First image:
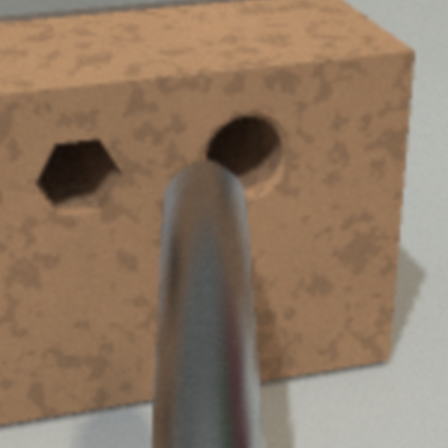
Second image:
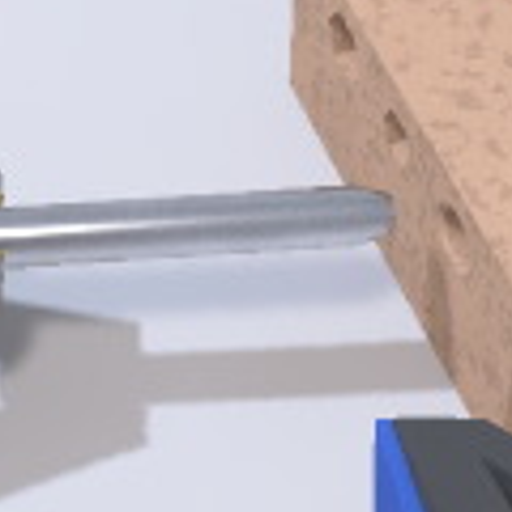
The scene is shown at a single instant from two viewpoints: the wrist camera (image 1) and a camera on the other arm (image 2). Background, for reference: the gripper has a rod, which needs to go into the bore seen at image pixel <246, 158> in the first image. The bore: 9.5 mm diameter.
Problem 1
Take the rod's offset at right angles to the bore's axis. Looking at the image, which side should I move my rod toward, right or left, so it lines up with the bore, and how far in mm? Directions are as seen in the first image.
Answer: Right, 7.1 mm
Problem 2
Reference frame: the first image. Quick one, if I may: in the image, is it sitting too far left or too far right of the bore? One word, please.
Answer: left
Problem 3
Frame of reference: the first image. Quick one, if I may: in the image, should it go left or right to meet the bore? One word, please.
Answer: right
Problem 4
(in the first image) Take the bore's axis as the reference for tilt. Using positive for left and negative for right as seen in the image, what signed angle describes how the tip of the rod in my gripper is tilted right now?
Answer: -17.1°
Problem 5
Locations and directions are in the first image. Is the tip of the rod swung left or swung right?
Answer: It's swung right.
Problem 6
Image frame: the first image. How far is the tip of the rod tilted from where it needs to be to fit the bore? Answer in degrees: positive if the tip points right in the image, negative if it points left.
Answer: +17.1°
